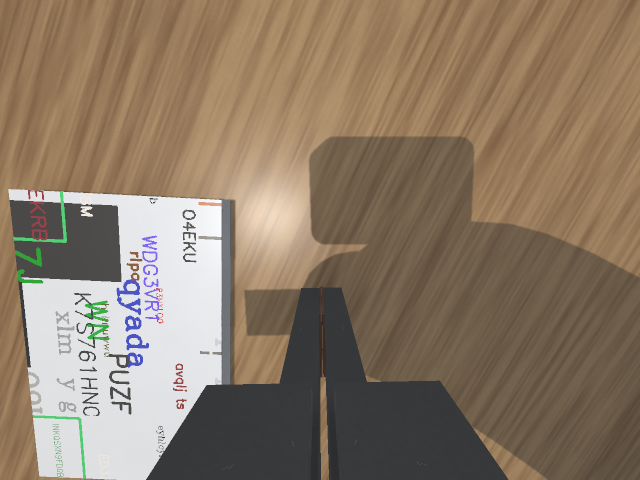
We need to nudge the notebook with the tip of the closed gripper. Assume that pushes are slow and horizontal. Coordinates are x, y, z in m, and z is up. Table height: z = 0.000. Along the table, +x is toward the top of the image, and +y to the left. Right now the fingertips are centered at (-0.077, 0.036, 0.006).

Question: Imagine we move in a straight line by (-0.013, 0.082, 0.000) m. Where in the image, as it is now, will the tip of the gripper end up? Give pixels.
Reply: (143, 337)

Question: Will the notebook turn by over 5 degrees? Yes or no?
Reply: No
